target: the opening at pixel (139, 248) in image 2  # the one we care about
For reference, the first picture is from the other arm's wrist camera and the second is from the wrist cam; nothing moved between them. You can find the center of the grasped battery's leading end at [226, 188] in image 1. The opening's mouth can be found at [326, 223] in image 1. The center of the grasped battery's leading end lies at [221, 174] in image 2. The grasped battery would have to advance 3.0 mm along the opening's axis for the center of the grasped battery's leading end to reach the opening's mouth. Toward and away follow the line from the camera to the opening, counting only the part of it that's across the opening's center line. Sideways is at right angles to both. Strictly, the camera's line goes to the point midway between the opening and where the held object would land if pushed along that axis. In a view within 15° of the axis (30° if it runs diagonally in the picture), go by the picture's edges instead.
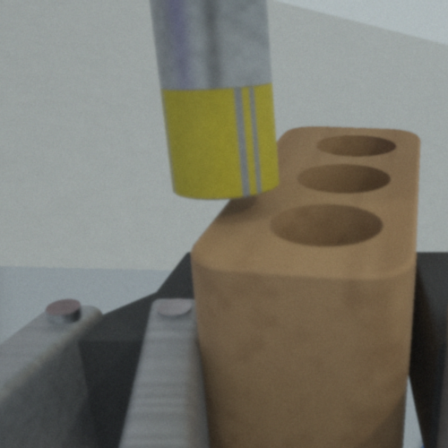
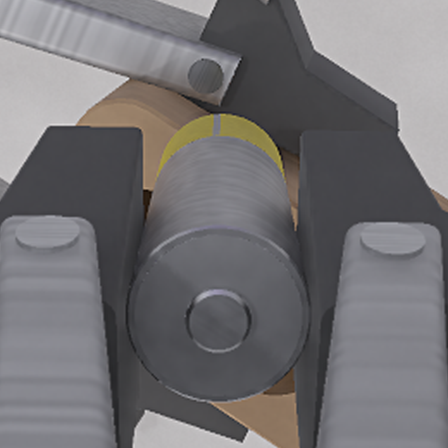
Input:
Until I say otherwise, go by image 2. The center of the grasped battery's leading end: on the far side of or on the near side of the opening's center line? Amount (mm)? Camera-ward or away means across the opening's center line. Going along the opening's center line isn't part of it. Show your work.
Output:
Image 2: tip at [221, 174], opening at [139, 248]
Image 1: tip at [226, 188], opening at [326, 223]
Let g be the gap along the axis, d the offset away from image 2's camera, and s the offset to the right in image 2
s ≈ 3.7 mm
In image 2 it looks -12.3 mm out along the axis: 0.32 g + 0.95 d - 0.04 s = -12.3
In image 1 it looks 4.7 mm out along the axis: 0.93 g - 0.04 d + 0.37 s = 4.7
Solving: g = 3.0 mm, d = -13.8 mm
=> 13.8 mm to the near side
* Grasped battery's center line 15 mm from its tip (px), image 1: [215, 73]
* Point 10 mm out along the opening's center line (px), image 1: [326, 148]
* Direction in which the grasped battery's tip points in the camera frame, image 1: [0.04, 0.94, 0.33]
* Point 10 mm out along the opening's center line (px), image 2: [123, 272]
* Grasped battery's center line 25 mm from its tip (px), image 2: [220, 230]
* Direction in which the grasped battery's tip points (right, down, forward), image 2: [0.01, -0.19, 0.98]
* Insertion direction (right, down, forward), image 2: [0.12, -0.18, 0.98]
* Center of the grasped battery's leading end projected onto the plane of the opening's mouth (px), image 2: [224, 168]
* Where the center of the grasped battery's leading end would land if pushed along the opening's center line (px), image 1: [228, 209]
